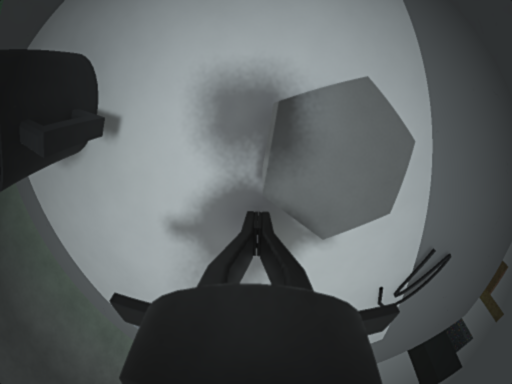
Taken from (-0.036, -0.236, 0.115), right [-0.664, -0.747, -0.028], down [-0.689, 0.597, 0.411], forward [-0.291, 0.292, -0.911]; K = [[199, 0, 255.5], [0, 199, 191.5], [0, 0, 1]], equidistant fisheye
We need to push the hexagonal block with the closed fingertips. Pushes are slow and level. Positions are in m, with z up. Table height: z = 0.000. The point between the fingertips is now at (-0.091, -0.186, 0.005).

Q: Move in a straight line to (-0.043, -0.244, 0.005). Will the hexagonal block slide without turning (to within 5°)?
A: No

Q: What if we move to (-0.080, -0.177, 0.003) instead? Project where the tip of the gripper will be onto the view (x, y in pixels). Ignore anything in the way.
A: (237, 220)

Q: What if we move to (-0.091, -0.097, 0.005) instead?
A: (182, 277)

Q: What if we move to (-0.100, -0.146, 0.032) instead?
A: (220, 287)
